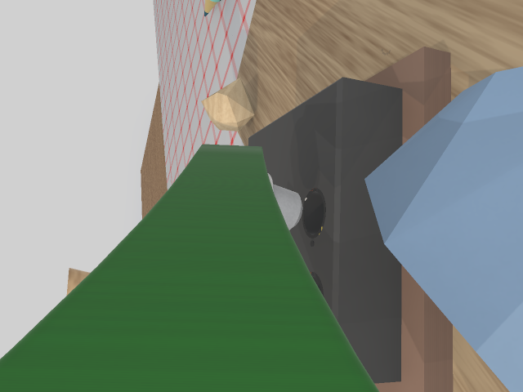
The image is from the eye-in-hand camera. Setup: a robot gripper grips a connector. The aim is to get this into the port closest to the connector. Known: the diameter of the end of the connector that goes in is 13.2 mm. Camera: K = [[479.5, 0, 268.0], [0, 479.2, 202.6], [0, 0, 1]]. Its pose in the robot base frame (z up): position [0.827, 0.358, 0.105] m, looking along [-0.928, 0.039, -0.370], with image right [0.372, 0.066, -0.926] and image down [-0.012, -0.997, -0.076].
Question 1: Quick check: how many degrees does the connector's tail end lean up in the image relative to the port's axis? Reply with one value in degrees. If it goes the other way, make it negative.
12.4

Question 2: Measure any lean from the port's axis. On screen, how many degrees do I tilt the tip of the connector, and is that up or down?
12.4°, up

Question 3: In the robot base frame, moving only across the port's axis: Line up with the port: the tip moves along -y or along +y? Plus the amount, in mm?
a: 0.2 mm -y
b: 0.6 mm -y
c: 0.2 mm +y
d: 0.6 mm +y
d

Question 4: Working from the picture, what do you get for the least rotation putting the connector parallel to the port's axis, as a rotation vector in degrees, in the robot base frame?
[12, -7, 0]

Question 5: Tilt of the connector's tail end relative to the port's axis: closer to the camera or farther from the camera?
Closer

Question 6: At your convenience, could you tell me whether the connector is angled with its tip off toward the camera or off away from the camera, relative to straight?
Away

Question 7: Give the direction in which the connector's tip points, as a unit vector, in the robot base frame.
[-0.11, -0.21, -0.97]

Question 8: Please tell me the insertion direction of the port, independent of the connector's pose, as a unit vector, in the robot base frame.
[0.00, 0.00, -1.00]

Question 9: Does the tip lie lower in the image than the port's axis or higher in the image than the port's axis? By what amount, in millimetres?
Lower, 0.6 mm

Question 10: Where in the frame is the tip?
(294, 213)

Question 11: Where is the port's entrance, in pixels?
(313, 213)

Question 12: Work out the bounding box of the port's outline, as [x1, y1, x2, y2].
[304, 191, 324, 234]

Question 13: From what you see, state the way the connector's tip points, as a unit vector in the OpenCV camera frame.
[0.84, 0.29, 0.46]

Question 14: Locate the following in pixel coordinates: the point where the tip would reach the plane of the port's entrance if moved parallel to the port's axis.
(312, 215)
